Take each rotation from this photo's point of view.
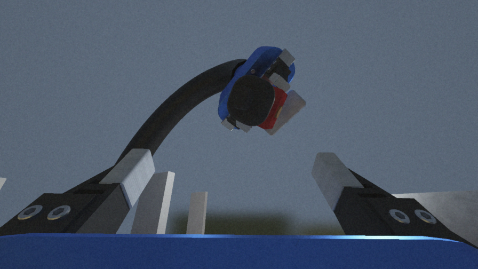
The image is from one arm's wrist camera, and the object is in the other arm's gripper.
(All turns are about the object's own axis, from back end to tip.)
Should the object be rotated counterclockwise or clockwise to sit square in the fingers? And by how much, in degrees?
Clockwise, 20°
